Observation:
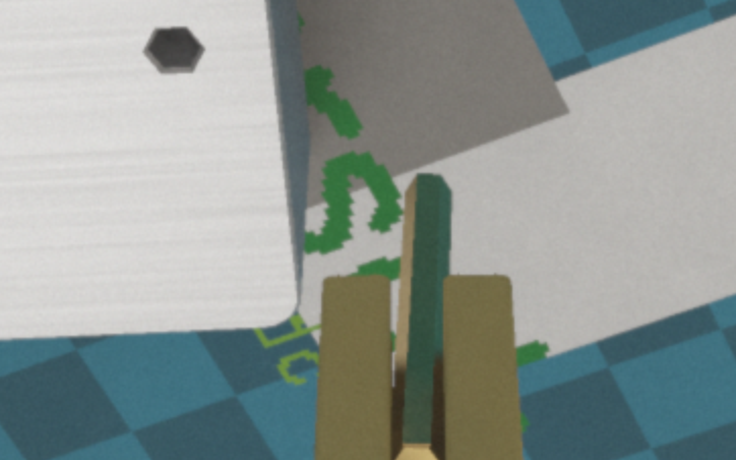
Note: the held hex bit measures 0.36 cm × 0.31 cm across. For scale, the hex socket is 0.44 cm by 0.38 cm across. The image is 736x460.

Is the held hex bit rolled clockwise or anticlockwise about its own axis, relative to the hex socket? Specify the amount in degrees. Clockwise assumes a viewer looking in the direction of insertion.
Clockwise, 2.9°
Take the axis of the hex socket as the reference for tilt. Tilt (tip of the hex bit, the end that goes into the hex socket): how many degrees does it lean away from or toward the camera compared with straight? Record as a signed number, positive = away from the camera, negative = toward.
4.9°
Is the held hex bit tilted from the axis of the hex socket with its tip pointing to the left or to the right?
Right
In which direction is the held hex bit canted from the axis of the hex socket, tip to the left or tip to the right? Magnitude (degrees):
Right, 2.4°
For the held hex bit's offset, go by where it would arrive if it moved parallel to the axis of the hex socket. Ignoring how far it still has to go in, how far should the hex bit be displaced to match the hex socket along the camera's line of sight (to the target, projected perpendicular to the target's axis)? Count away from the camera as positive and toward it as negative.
-0.9 mm
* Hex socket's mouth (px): (173, 50)
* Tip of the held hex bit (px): (428, 189)
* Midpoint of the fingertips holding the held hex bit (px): (417, 371)
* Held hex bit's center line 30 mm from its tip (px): (417, 434)
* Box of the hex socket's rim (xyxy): [148, 30, 199, 70]
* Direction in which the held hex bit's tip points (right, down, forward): [0.05, -0.44, 0.90]
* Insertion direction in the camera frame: [0.01, -0.52, 0.86]
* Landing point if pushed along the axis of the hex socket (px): (426, 76)
